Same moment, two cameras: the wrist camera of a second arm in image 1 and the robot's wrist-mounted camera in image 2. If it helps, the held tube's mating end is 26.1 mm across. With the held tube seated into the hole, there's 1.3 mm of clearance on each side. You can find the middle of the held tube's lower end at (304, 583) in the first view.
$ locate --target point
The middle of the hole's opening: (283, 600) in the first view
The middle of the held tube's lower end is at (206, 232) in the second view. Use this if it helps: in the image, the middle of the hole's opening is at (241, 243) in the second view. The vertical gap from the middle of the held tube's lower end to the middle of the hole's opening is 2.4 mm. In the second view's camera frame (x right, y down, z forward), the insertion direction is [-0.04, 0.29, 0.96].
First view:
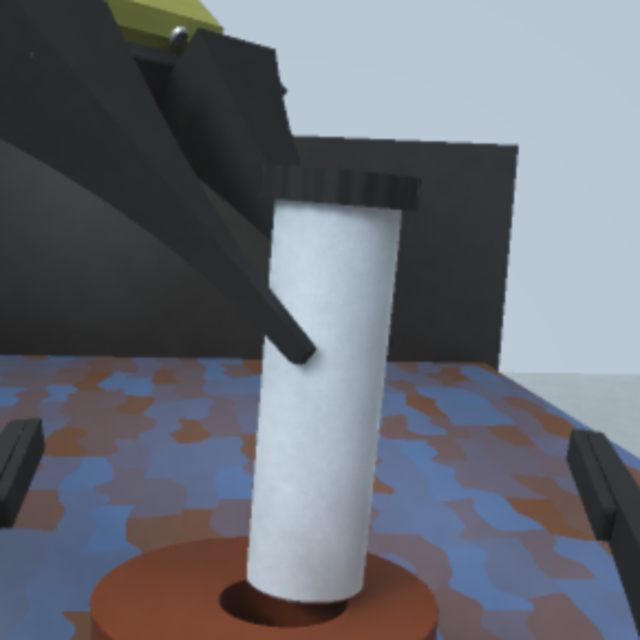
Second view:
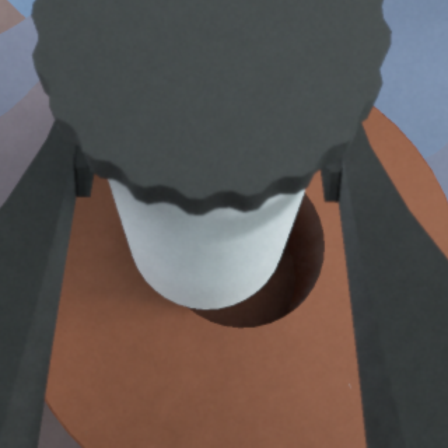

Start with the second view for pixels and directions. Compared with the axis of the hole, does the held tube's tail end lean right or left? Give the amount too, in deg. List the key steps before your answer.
Bottom at (206, 232)
50 mm back along its center line: (208, 148)
If it were straight, that would be at (226, 158)
The difference has a component of 17.9 px left
At about 7.99 px/mm, that's 17.9 / 7.99 = 2.2 mm
Its tail end leans asin(2.2 / 50) = 3° that way, so its bottom points right
So: 3° left
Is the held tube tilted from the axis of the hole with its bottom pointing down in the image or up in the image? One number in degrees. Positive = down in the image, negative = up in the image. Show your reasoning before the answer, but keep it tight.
Bottom at (206, 232)
50 mm back along its center line: (208, 148)
If it were straight, that would be at (226, 158)
The difference has a component of 10.1 px up in the image
At about 7.75 px/mm, that's 10.1 / 7.75 = 1.3 mm
Its tail end leans asin(1.3 / 50) = 1° that way, so its bottom points down in the image
So: 1
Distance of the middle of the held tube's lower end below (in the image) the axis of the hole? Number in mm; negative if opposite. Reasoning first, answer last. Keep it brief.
Bottom at (206, 232), hole at (241, 243)
Gap along the axis ≈ 2.4 mm
Pushed straight in, it lands at (205, 235)
Its miss has a component of 7.7 px up in the image
Scale that way ≈ 5.79 px/mm
Offset = 7.7 / 5.79 = 1.3 mm
So: -1.3
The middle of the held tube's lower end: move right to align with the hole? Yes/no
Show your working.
Bottom at (206, 232), hole at (241, 243)
Gap along the axis ≈ 2.4 mm
Pushed straight in, it lands at (205, 235)
Its miss has a component of 35.5 px left
Scale that way ≈ 5.83 px/mm
Offset = 35.5 / 5.83 = 6.1 mm
So: yes
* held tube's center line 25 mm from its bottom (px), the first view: (313, 476)
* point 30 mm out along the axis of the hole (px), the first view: (287, 469)
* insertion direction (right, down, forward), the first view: [-0.04, 0.97, 0.26]
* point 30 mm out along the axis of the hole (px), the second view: (258, 206)
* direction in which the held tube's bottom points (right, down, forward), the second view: [0.00, 0.32, 0.95]
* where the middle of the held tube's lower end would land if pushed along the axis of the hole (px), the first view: (303, 593)
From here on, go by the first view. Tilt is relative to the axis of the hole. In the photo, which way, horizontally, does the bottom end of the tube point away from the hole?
Left
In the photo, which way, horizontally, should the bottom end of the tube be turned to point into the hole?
Right
